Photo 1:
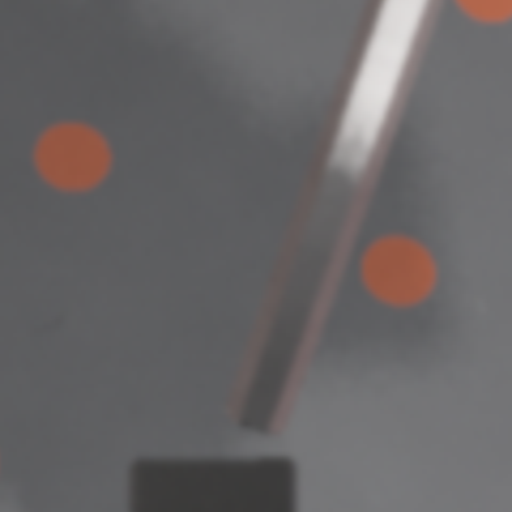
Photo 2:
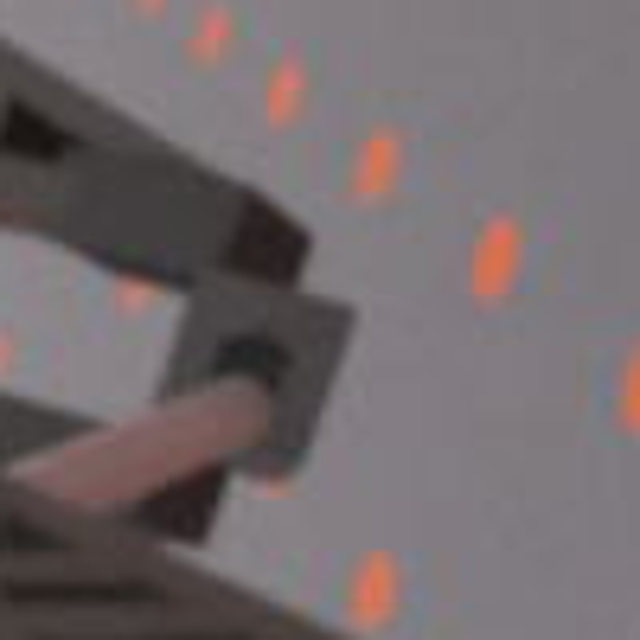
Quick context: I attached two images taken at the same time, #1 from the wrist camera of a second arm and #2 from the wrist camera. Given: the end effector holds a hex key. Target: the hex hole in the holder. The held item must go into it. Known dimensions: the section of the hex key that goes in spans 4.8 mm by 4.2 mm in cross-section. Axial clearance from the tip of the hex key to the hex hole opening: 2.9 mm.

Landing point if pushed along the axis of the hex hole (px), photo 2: [241, 411]
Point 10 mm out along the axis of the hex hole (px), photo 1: [213, 324]
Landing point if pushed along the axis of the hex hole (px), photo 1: [253, 462]
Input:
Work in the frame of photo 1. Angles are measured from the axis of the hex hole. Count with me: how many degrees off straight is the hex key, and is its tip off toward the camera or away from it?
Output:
18.7 degrees, away from the camera.
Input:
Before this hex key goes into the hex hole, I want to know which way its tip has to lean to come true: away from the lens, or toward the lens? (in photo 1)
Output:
Toward the lens
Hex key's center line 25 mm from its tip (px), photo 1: [378, 72]
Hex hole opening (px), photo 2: [250, 367]
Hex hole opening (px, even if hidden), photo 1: [213, 462]
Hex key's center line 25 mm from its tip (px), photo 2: [74, 482]
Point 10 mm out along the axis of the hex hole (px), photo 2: [253, 356]
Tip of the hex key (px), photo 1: [253, 423]
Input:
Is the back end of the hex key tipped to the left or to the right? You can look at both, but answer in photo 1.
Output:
right
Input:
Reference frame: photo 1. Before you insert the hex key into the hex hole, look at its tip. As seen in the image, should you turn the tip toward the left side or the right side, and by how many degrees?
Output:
The right side, 19.4 degrees
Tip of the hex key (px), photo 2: [241, 409]
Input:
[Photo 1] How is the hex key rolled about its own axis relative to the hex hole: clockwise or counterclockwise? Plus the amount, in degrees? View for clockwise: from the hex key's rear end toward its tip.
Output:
Clockwise, 1.3°
